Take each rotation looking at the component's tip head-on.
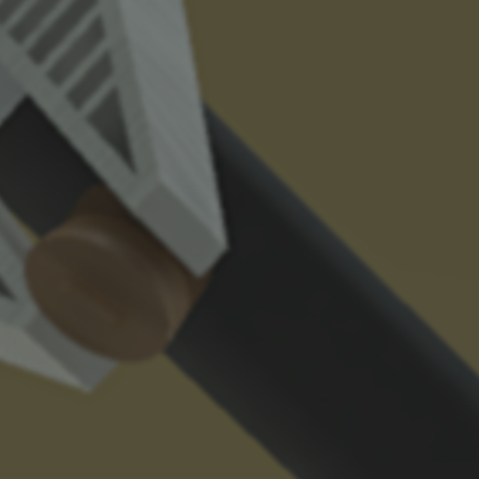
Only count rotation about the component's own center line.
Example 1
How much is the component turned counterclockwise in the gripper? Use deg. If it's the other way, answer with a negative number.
9.7
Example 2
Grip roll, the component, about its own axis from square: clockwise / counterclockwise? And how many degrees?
Counterclockwise, 9.7°
